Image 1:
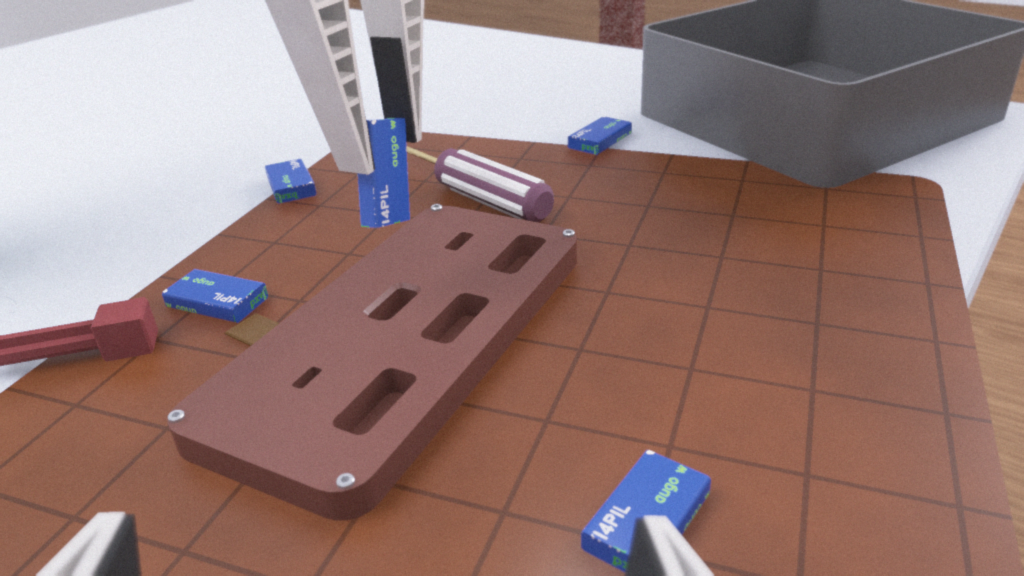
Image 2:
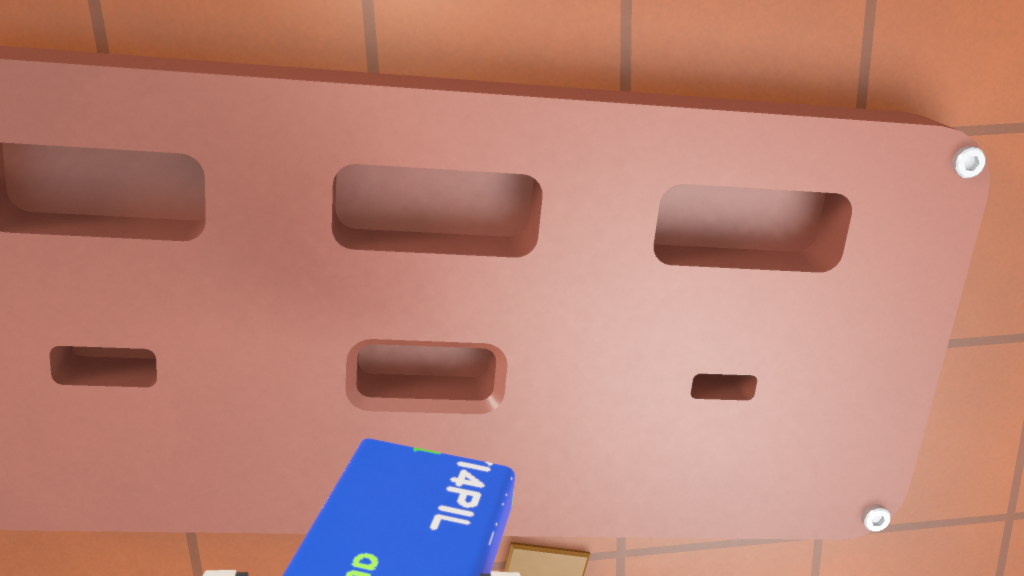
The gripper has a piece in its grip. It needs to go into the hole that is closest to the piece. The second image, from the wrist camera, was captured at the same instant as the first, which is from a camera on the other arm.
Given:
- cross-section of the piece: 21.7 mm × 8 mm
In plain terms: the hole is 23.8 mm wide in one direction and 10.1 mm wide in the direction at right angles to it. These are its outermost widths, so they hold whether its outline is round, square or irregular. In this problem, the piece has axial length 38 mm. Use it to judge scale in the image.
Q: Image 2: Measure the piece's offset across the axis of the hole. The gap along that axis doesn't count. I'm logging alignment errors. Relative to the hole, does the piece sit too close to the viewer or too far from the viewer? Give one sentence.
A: It sits too close to the viewer.
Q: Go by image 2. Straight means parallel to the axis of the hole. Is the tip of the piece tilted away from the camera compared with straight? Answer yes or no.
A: no
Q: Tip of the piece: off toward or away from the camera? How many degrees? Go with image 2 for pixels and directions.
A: Toward, 5°
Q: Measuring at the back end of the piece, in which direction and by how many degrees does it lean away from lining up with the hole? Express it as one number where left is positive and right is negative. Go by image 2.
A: +18°
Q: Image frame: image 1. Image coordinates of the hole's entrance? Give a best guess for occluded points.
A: (392, 300)
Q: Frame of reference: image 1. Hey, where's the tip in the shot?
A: (386, 223)
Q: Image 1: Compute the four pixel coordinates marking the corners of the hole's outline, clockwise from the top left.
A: (364, 313), (398, 283), (419, 288), (385, 319)
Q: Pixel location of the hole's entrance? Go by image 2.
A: (426, 377)
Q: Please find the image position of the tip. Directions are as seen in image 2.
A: (435, 475)
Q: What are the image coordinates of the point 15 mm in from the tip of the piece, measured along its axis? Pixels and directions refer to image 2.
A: (402, 550)
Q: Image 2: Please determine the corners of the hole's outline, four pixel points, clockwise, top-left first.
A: (357, 348), (498, 353), (493, 405), (355, 401)
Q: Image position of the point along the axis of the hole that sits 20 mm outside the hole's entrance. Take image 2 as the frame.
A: (430, 436)
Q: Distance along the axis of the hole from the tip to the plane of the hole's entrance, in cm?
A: 3.55 cm
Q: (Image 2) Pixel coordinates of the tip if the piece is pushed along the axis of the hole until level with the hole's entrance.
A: (427, 362)
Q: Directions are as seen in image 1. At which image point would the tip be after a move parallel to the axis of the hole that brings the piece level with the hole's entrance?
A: (398, 302)
